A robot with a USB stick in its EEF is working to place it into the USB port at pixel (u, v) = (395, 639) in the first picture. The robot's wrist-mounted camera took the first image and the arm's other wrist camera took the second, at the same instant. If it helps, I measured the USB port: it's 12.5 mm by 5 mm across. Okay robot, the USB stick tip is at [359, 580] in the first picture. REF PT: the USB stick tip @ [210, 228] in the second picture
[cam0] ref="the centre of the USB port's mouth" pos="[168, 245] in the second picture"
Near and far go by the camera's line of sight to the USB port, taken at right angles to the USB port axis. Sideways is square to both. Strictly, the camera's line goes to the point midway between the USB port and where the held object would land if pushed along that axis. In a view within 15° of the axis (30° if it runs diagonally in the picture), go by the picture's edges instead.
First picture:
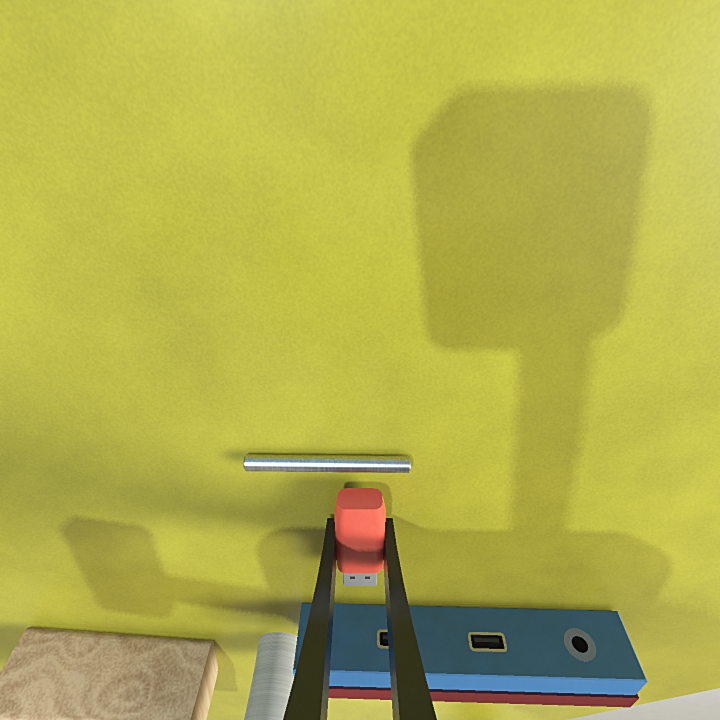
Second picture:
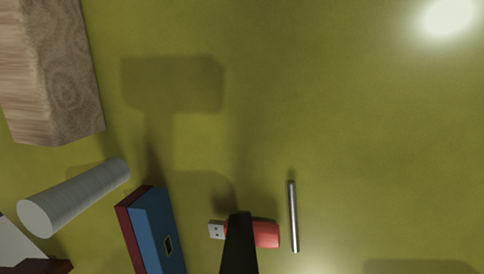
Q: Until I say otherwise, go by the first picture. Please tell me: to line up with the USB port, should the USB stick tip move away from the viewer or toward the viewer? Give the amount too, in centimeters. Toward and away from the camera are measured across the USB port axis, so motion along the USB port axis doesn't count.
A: toward, 0.51 cm
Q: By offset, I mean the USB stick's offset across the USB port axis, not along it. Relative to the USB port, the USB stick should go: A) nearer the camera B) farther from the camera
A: A
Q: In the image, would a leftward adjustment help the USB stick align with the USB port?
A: No
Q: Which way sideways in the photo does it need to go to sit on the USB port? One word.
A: right
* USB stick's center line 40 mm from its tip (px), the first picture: [359, 512]
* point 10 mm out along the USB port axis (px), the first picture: [396, 627]
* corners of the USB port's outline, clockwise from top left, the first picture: [379, 631], [411, 632], [411, 646], [379, 645]
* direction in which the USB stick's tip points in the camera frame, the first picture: [0.00, 0.81, 0.58]
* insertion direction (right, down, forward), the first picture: [0.00, 0.81, 0.58]
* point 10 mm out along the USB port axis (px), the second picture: [180, 247]
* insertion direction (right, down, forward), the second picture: [-0.95, 0.01, 0.30]
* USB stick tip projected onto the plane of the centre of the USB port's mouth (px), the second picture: [168, 223]
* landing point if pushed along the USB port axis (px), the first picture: [359, 622]
